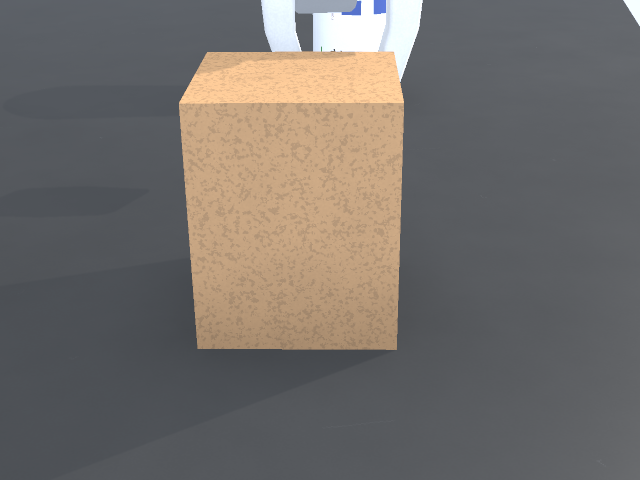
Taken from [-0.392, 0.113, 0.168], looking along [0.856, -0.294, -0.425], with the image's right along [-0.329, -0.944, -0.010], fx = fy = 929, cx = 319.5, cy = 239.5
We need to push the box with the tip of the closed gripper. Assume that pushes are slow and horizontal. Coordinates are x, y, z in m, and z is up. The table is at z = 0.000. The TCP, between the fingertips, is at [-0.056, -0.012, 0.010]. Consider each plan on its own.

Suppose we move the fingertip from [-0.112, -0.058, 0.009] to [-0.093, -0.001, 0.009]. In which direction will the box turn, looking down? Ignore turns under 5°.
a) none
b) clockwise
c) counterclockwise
c

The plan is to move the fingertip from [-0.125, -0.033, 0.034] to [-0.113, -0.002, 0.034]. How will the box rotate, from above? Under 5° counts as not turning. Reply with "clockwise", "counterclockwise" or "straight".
straight

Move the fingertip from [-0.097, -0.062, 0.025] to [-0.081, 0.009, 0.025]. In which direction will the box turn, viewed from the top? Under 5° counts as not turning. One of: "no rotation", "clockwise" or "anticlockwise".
anticlockwise
